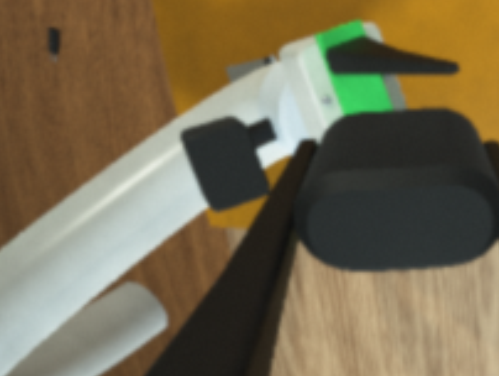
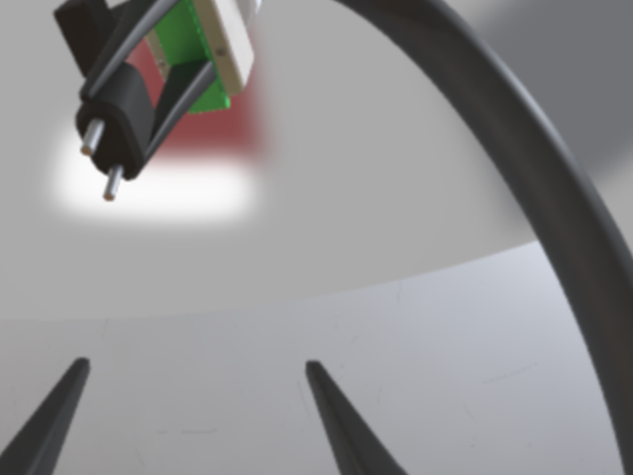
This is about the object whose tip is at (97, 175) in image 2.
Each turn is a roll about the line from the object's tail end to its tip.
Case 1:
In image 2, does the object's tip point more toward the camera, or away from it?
Toward

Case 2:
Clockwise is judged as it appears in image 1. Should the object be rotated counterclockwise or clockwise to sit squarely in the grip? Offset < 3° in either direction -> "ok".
Clockwise
